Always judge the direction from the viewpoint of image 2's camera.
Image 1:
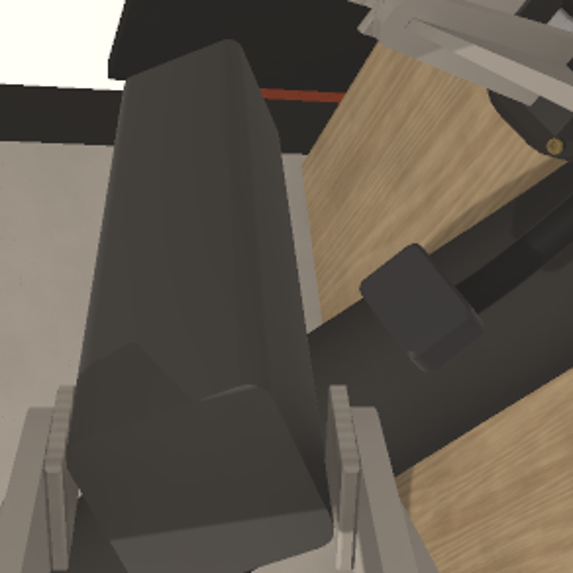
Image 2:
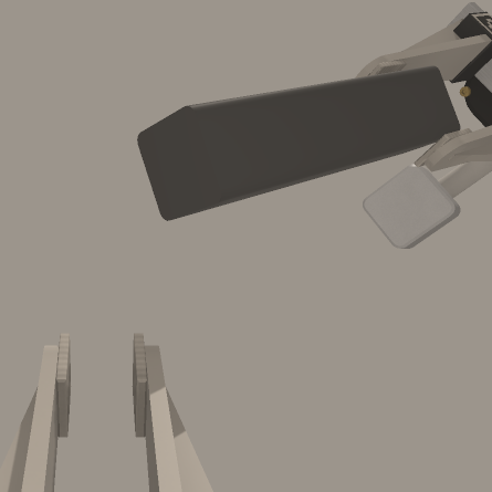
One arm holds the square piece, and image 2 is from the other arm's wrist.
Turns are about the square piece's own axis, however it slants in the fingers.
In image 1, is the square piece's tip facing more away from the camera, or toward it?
Away
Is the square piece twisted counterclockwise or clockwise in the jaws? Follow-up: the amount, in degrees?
22.8° clockwise
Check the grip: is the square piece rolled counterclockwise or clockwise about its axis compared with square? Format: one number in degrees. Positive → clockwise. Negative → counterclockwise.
+22.8
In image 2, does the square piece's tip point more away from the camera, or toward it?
Toward
